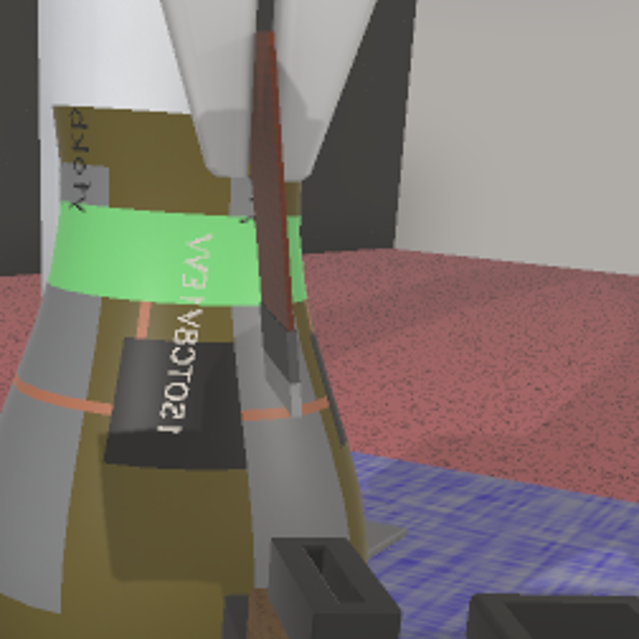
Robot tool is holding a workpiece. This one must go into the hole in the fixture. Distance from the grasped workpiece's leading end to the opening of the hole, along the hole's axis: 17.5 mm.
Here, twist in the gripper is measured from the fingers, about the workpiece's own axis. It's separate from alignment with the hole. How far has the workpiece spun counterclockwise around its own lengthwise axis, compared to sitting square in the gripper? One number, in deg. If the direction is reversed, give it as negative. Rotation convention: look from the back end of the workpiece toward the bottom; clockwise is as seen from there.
0
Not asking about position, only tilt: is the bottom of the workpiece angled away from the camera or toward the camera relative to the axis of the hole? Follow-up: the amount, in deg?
5° away
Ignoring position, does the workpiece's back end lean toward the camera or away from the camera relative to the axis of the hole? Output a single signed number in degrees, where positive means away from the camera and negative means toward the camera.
-5
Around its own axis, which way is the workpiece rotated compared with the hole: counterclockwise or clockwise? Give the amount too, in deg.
0°
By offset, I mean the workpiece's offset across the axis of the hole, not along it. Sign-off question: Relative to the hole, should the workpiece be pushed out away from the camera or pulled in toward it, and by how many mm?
In toward the camera, 14.4 mm
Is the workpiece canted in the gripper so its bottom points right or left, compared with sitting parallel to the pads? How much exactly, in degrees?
8° right
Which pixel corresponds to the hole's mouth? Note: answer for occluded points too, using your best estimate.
[331, 572]
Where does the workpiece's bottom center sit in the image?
[282, 397]
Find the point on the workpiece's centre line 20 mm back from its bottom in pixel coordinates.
[270, 228]
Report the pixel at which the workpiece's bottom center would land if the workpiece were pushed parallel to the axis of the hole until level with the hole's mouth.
[274, 532]
